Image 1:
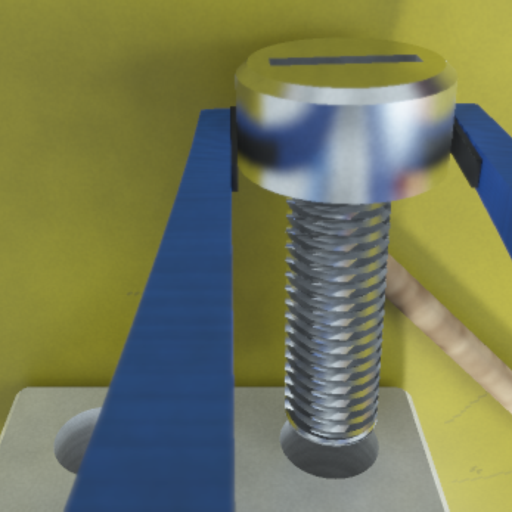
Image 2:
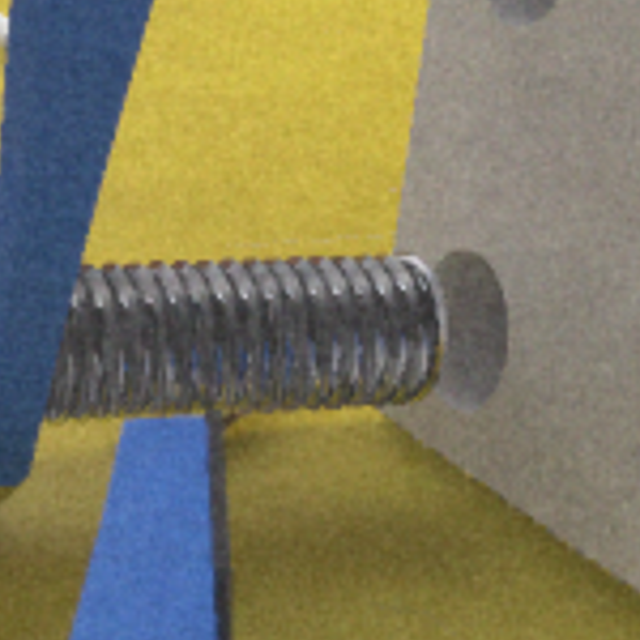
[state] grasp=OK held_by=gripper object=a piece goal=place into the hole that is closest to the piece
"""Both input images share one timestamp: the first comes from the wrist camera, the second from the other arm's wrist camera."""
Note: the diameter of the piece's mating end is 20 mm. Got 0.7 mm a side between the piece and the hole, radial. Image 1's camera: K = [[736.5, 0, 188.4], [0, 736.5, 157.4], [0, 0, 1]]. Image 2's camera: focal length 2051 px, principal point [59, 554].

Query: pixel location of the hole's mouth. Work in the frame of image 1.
[328, 441]
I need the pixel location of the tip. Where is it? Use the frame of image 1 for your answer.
[330, 415]
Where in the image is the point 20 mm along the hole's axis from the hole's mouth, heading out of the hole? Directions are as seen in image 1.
[331, 366]
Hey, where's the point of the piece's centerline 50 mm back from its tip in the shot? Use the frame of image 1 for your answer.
[338, 206]
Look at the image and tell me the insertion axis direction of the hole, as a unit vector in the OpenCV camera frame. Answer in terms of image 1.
[0.04, 0.92, 0.38]
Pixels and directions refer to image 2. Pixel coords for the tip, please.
[412, 329]
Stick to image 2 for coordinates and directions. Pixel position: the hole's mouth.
[462, 330]
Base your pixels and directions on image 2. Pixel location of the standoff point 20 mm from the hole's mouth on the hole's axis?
[328, 337]
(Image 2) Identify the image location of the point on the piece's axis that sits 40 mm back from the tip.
[131, 342]
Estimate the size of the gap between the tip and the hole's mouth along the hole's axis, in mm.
7.7 mm
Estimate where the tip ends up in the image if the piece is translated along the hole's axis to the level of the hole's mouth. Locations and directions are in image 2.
[463, 326]
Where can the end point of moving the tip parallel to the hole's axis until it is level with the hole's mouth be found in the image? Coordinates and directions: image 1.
[329, 442]
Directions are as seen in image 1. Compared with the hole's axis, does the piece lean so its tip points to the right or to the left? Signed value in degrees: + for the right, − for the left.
0
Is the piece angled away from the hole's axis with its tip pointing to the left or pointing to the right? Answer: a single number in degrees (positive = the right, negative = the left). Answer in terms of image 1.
0
